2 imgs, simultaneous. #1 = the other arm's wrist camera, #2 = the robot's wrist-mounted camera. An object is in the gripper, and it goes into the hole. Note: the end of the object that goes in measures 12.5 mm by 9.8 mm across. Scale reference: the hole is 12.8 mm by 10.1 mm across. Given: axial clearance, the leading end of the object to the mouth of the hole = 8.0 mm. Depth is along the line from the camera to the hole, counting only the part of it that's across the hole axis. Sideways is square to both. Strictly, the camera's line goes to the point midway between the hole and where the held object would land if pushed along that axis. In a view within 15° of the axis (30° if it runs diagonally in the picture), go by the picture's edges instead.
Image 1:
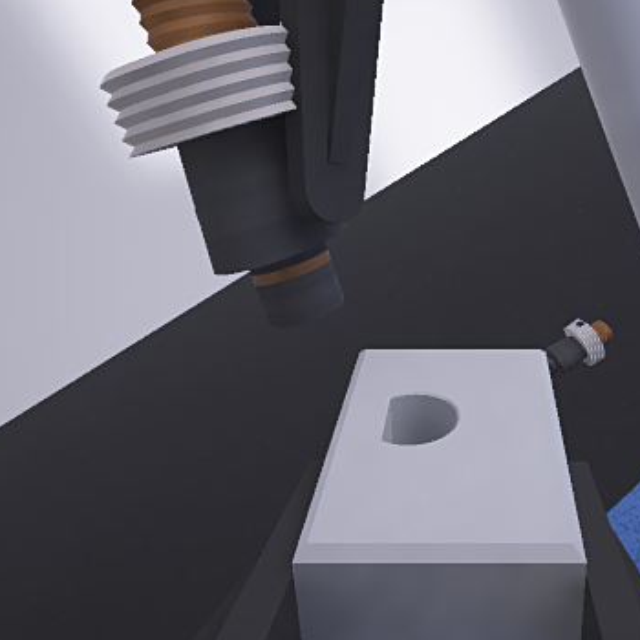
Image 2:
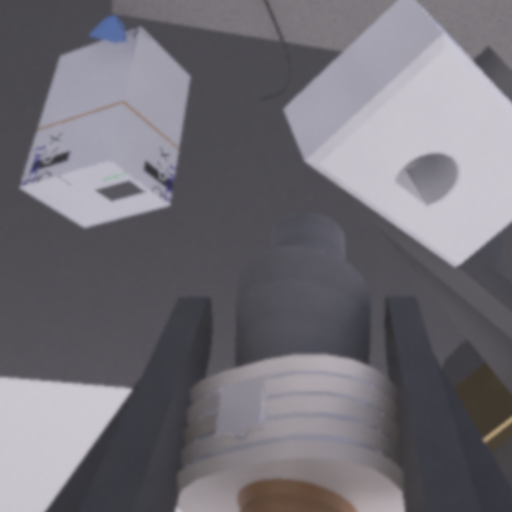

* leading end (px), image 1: (307, 313)
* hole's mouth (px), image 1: (412, 416)
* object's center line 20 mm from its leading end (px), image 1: (263, 192)
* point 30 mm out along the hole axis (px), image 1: (404, 211)
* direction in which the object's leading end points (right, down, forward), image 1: [0.27, 0.93, 0.26]
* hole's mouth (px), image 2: (426, 182)
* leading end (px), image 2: (306, 236)
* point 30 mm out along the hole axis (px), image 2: (504, 309)
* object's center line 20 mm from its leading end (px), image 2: (303, 347)
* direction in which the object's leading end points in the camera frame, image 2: [-0.01, -0.63, 0.77]
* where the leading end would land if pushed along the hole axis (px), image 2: (294, 204)
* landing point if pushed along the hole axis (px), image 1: (311, 357)
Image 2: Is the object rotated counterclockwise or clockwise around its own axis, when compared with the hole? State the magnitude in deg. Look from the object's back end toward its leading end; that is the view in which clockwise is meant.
15° clockwise
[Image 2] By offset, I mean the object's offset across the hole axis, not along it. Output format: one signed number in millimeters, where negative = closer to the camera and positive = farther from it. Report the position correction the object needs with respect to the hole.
9.6
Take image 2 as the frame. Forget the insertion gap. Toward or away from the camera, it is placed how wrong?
Too much toward the camera
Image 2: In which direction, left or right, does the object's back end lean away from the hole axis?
left
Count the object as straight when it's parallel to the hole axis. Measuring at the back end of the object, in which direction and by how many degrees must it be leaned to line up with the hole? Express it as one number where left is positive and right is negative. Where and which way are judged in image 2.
-17°
